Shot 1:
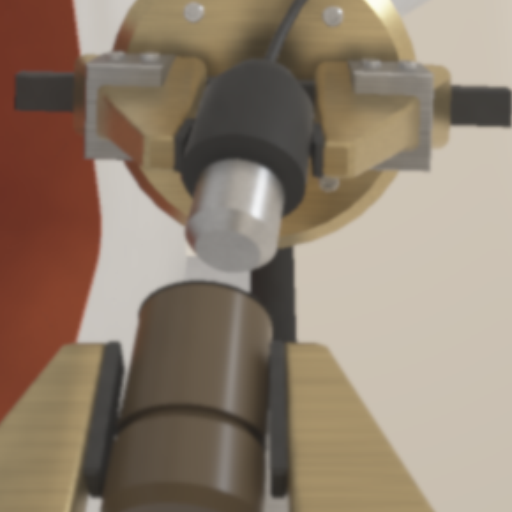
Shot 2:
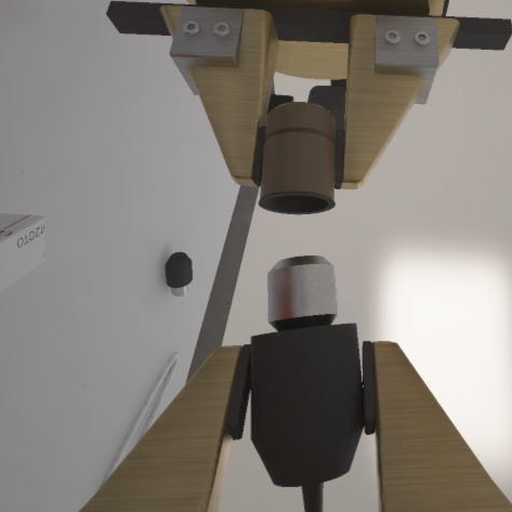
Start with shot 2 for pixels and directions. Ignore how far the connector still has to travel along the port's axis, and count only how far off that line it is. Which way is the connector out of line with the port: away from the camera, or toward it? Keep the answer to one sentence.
It is out of line toward the camera.
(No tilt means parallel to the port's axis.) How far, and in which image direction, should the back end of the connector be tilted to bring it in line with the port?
5° to the left
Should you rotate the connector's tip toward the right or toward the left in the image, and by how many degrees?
Toward the right, 5°
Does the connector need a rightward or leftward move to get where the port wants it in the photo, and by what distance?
Leftward, 1.4 mm
